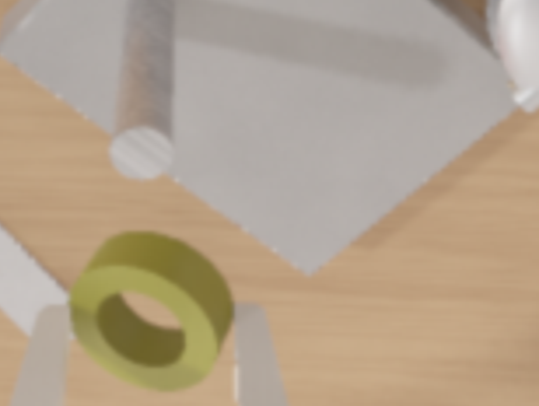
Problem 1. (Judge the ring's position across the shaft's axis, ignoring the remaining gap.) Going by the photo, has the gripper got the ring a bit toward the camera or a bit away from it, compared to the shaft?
A bit away from the camera, 2.2 mm.
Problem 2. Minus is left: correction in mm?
-3.5 mm
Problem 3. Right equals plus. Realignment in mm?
-3.5 mm
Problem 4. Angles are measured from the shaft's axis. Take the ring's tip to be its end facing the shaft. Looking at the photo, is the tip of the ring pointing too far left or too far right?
It's pointing too far right.
